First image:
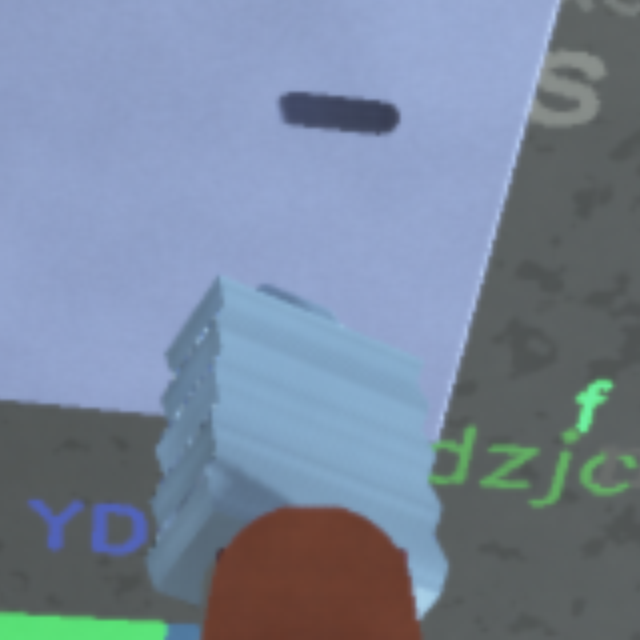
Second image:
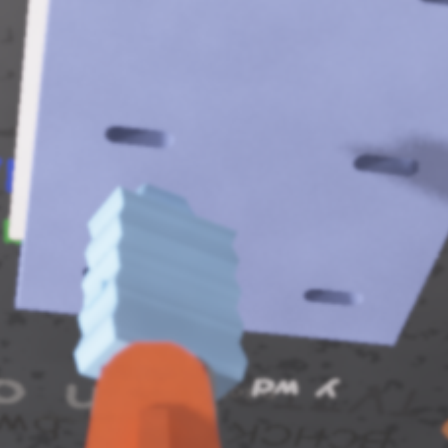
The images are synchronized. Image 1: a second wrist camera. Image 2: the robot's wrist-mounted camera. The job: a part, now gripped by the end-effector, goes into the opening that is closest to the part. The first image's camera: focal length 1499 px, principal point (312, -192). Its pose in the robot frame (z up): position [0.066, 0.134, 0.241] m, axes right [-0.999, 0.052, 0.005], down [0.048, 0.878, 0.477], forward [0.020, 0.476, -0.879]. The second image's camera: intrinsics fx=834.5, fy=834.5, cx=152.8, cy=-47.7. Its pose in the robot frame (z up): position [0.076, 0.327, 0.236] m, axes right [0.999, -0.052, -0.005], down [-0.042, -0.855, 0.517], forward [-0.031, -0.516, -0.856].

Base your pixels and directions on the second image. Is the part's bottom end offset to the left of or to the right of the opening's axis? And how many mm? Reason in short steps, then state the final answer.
Tip at (163, 195), opening at (139, 137)
Gap along the axis ≈ 18.2 mm
Pushed straight in, it lands at (162, 111)
Its miss has a component of 23.3 px to the right
Scale that way ≈ 5.91 px/mm
Offset = 23.3 / 5.91 = 3.9 mm
Final answer: Right, 3.9 mm

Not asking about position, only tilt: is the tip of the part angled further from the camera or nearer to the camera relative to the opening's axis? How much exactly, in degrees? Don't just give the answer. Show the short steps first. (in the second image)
If it were straight, the part would be seen about 47° from end-on
It's seen about 51° from end-on
Its back end leans 51 - 47 = 4° further from the camera, so its tip points nearer to the camera
Final answer: Nearer, 4°

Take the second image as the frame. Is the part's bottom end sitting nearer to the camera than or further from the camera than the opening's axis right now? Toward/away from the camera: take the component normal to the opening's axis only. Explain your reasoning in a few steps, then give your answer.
The second image: tip at (163, 195), opening at (139, 137)
The first image: tip at (294, 306), opening at (337, 113)
Let g be the gap along the axis, d the offset away from the second image's camera, and s the offset to the right in the second image
s ≈ 3.9 mm
In the second image it looks 8.3 mm out along the axis: 0.69 g + 0.72 d - 0.01 s = 8.3
In the first image it looks 16.0 mm out along the axis: 0.64 g - 0.77 d - 0.03 s = 16.0
Solving: g = 18.2 mm, d = -5.8 mm
Final answer: Nearer

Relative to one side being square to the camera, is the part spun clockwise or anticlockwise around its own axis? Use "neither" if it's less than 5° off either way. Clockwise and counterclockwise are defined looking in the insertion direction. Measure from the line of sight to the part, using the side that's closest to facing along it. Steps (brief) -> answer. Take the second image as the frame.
Across its tip, its midline runs from (140, 186) to (185, 203)
Square to the camera, that would run from (137, 194) to (189, 195)
So it's rolled about 29° clockwise
Final answer: Clockwise

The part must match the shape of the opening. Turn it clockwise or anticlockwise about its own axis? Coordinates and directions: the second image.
Anticlockwise

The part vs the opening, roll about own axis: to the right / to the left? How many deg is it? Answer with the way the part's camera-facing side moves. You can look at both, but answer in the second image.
Right, 21°

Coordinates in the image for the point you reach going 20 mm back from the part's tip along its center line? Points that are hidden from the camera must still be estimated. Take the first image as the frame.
(296, 503)

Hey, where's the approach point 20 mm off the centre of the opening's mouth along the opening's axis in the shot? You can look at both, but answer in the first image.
(342, 272)

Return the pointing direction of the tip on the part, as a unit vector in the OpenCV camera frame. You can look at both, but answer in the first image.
[-0.02, -0.42, 0.91]

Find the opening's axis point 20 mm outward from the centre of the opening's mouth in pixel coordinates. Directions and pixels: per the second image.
(136, 231)

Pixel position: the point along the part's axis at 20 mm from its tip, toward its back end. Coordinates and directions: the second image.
(161, 320)

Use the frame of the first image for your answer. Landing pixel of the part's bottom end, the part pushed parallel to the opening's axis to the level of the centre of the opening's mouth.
(295, 160)
